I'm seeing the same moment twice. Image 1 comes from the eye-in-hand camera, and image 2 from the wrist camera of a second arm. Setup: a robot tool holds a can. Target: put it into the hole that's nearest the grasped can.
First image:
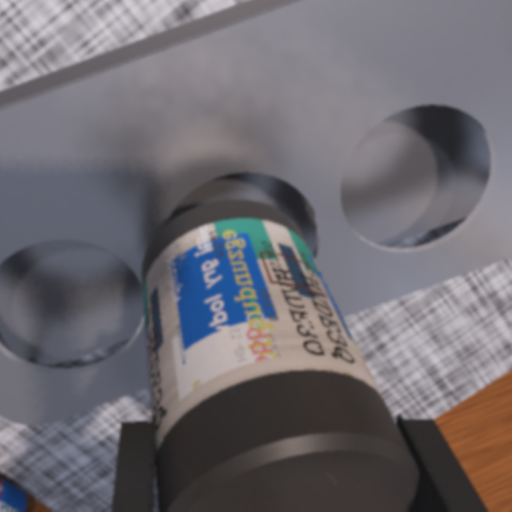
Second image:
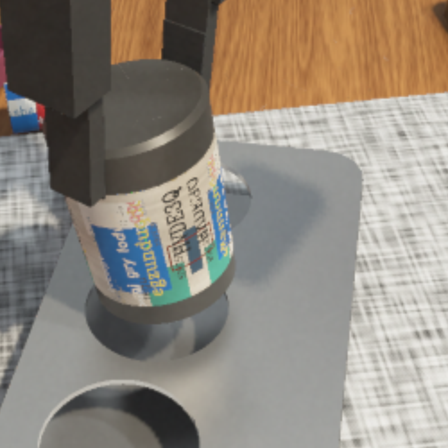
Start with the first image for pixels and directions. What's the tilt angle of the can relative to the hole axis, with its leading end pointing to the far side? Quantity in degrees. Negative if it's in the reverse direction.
-10
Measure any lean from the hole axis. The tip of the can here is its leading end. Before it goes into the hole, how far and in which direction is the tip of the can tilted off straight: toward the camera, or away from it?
10° toward the camera
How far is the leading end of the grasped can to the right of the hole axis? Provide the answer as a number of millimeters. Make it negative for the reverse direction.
-7.6
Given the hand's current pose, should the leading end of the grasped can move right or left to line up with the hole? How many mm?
7.6 mm right
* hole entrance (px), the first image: (241,246)
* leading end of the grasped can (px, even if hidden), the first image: (223,262)
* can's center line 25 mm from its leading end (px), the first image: (240,323)
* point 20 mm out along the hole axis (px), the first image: (253,280)
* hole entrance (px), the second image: (156,306)
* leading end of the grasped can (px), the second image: (165,276)
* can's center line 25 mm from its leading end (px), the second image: (153,226)
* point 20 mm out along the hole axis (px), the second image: (155,269)
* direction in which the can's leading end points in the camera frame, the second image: [0.20, 0.62, 0.76]
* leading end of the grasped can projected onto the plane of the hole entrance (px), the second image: (166,293)
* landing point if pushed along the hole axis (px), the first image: (219,247)
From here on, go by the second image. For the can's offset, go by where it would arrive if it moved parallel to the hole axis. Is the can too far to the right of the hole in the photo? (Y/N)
Y
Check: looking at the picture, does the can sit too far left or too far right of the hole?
Too far right
